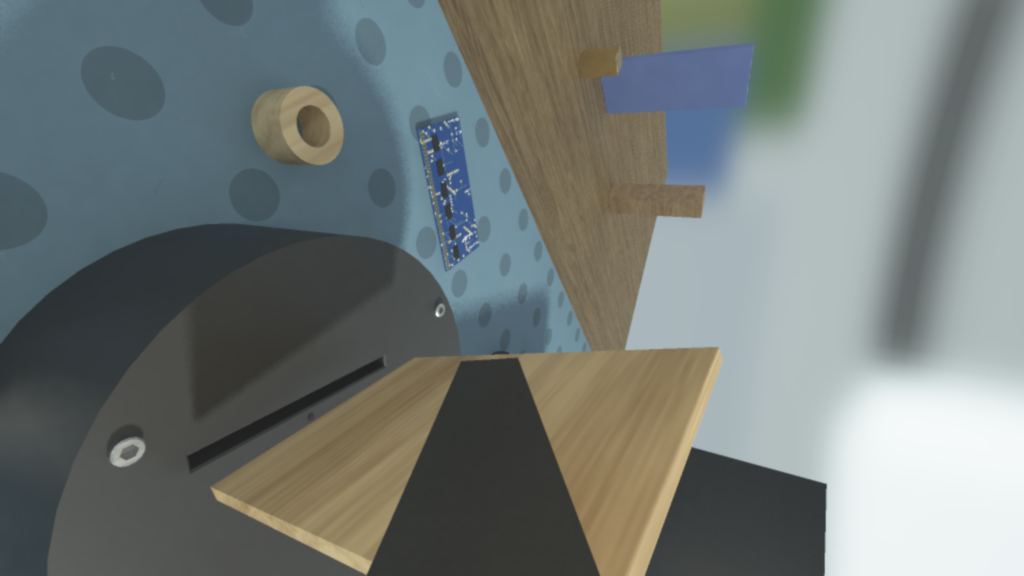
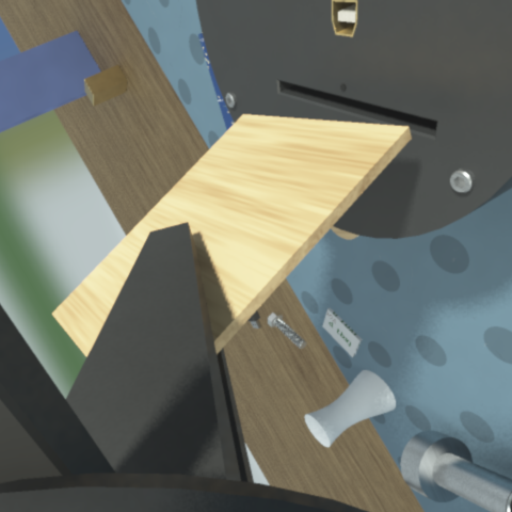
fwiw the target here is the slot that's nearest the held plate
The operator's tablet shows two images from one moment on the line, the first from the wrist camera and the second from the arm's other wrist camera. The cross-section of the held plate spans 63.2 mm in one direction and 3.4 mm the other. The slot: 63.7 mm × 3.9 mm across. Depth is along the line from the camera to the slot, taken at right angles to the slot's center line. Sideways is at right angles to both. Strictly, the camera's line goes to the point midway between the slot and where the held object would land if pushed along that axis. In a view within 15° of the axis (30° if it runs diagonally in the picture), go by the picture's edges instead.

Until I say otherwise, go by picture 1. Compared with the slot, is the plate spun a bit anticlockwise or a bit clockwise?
anticlockwise
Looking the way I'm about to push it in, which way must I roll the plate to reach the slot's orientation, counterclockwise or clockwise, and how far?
Clockwise, 6°.
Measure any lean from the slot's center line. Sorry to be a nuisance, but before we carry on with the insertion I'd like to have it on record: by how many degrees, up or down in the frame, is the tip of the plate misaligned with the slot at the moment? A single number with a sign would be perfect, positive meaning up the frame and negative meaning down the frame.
-7°
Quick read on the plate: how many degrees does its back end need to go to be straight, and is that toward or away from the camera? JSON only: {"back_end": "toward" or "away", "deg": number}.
{"back_end": "away", "deg": 17}
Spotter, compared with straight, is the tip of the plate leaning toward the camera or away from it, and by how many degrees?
Away from the camera, 17°
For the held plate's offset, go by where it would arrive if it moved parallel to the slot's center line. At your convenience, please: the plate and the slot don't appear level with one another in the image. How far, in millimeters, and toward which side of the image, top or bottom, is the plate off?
Toward the bottom, 0.9 mm
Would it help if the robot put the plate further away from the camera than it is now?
Yes
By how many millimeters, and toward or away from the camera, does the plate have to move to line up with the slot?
1.3 mm away from the camera.
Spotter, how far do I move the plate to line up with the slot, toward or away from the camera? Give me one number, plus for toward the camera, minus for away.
-1.3 mm
